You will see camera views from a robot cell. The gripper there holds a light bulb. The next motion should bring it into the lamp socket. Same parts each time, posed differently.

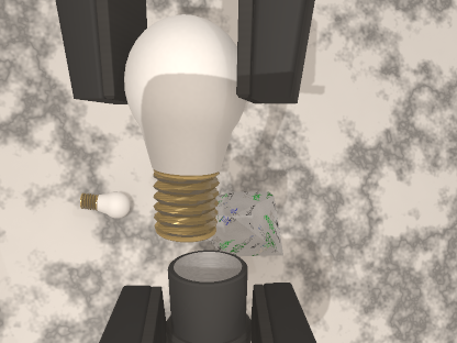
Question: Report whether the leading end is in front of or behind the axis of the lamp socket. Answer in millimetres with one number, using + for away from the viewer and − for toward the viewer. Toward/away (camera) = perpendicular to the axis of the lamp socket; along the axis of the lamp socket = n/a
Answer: 2.7

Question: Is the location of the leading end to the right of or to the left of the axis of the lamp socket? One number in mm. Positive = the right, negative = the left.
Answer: -4.6
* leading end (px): [186, 231]
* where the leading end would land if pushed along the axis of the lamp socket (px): [187, 261]
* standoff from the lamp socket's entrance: 7.4 mm

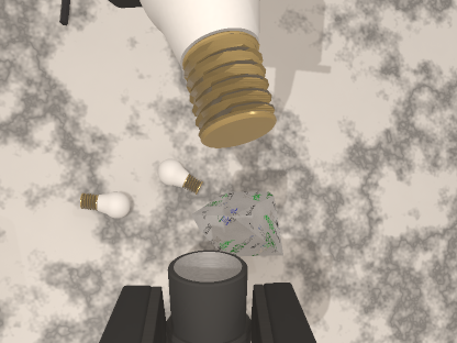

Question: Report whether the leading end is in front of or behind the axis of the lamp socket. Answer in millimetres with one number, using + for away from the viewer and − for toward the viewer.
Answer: -7.6

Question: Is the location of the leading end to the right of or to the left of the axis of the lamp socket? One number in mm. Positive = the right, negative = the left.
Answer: 6.0
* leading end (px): [239, 133]
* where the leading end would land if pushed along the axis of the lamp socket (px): [235, 281]
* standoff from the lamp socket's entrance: 29.1 mm

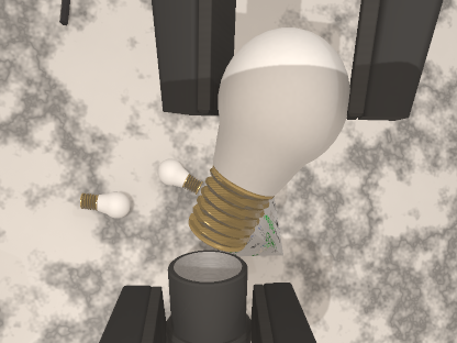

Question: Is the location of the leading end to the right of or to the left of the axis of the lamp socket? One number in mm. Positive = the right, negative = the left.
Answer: 2.0
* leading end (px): [216, 233]
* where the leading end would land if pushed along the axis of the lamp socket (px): [216, 265]
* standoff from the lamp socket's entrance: 7.7 mm

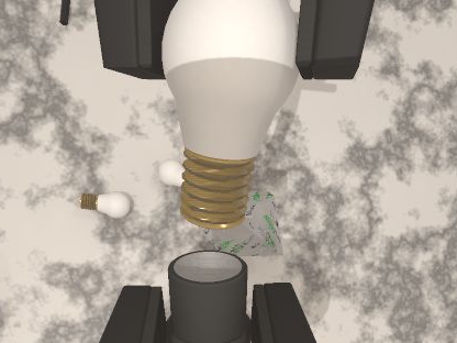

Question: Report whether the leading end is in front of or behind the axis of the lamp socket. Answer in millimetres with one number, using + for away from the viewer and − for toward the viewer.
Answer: -1.2

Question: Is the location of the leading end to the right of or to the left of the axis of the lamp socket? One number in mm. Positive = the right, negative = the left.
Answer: 1.1
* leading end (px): [212, 214]
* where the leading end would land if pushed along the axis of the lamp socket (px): [213, 267]
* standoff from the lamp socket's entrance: 12.3 mm
